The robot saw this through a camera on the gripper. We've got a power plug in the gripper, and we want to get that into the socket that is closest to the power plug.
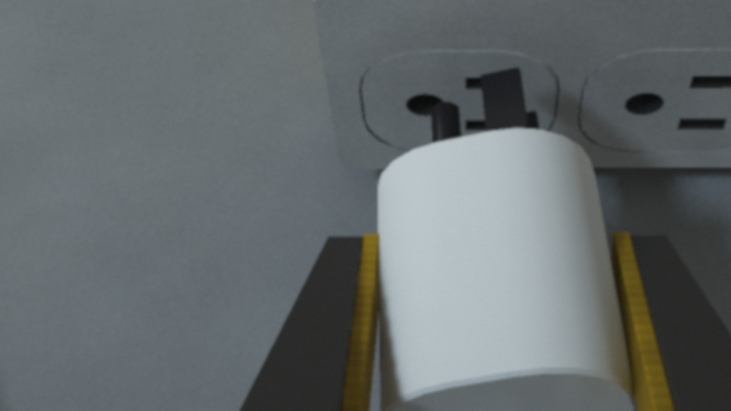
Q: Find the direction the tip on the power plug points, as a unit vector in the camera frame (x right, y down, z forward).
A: [-0.06, -0.73, 0.68]

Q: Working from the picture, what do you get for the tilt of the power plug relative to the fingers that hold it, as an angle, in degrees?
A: 25

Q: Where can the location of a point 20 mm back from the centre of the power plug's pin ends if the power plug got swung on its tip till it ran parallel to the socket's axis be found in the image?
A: (481, 211)

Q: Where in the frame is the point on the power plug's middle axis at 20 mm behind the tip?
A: (489, 210)

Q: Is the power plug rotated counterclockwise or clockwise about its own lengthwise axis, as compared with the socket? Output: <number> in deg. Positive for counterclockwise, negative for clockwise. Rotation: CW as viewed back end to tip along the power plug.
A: 15

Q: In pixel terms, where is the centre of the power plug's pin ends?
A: (479, 100)

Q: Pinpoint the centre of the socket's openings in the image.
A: (459, 104)

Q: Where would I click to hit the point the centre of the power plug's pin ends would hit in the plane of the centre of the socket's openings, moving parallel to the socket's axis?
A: (478, 81)

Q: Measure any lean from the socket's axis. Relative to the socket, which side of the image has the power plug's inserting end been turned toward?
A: Left

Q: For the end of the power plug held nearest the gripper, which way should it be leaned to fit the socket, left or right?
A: left

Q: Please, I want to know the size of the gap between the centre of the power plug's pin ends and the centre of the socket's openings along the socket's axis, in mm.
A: 3.9

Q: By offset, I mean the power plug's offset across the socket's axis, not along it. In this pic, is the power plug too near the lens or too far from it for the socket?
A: Too near

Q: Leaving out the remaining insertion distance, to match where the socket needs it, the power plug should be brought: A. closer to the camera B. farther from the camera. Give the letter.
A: B

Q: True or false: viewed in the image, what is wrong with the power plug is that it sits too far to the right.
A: True

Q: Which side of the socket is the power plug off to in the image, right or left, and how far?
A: Right, 3.3 mm
